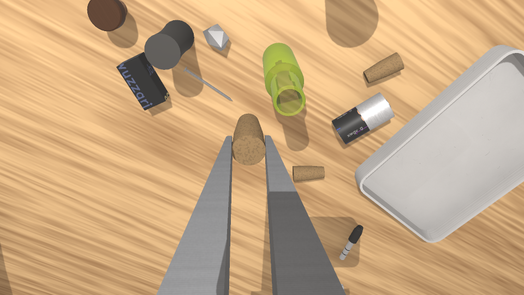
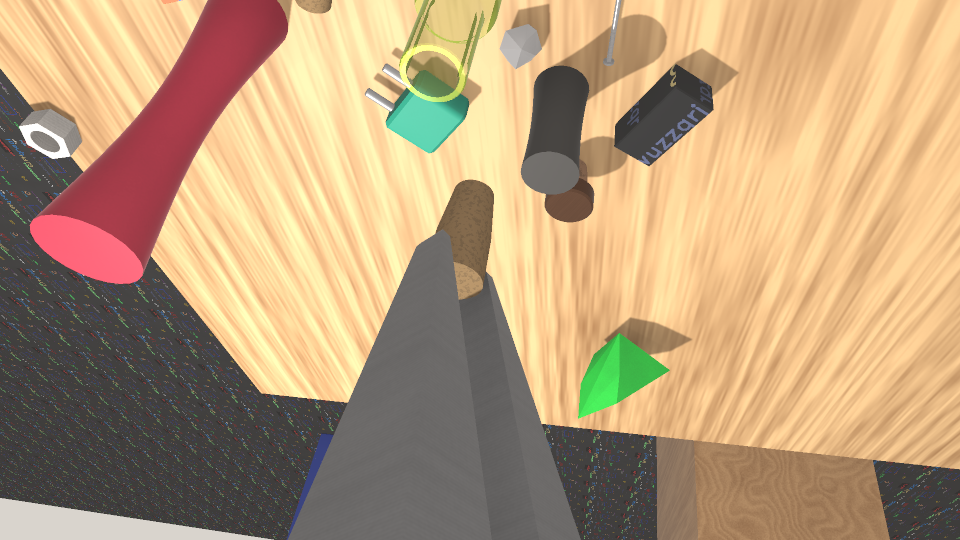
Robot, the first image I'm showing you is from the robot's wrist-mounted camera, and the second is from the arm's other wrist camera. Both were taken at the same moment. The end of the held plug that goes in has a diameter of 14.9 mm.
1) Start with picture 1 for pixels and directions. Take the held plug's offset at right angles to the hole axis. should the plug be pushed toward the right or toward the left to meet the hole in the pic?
toward the right

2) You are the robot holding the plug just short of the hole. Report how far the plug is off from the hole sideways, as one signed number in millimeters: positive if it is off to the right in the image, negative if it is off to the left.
-24.9 mm

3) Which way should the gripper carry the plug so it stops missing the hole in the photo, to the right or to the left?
It should carry it to the right.
